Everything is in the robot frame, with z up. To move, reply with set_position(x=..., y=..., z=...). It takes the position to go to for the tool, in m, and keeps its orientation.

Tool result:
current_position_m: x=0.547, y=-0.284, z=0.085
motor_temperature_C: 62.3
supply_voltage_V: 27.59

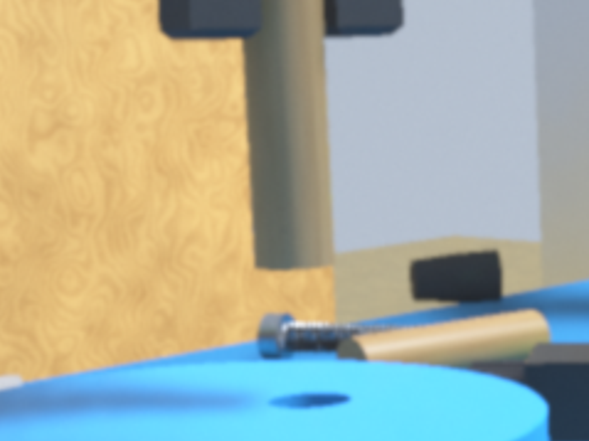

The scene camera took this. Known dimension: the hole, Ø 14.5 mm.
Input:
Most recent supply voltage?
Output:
27.59 V
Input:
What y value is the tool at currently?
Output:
-0.284 m
